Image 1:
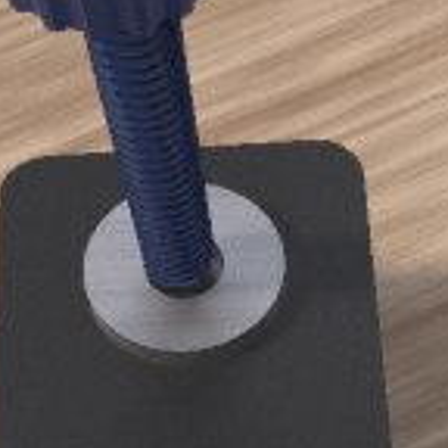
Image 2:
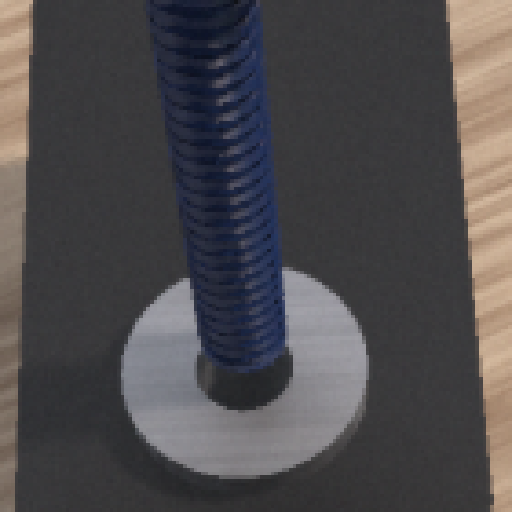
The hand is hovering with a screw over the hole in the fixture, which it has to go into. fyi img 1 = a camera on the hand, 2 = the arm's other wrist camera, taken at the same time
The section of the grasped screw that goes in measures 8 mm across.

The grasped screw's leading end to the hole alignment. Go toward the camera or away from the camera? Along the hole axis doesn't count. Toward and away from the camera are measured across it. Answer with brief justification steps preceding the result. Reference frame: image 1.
Image 1: tip at (179, 255), hole at (183, 264)
Image 2: tip at (244, 340), hole at (244, 367)
Let g be the gap along the axis, d the offset away from image 1's camera, and s the offset to the right in image 1
s ≈ -0.4 mm
In image 1 it looks 1.0 mm out along the axis: 0.6 g + 0.8 d = 1.0
In image 2 it looks 2.3 mm out along the axis: 0.53 g - 0.85 d + 0.04 s = 2.3
Solving: g = 2.9 mm, d = -0.9 mm
Answer: away
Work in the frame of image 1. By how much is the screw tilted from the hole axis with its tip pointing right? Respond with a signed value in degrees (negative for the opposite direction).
2
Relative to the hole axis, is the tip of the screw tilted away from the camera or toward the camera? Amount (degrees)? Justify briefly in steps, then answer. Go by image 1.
Tip at (179, 255)
30 mm back along its center line: (143, 79)
If it were straight, that would be at (148, 37)
The difference has a component of 38.2 px toward the camera
At about 9.06 px/mm, that's 38.2 / 9.06 = 4.2 mm
Its upper end leans asin(4.2 / 30) = 8° that way, so its tip points away from the camera
Answer: away, 8 degrees
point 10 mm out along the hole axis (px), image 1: (175, 204)
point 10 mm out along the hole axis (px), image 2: (232, 304)
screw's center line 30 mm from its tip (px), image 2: (209, 61)
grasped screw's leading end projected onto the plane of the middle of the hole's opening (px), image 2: (247, 358)
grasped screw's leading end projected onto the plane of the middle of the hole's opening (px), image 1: (181, 271)
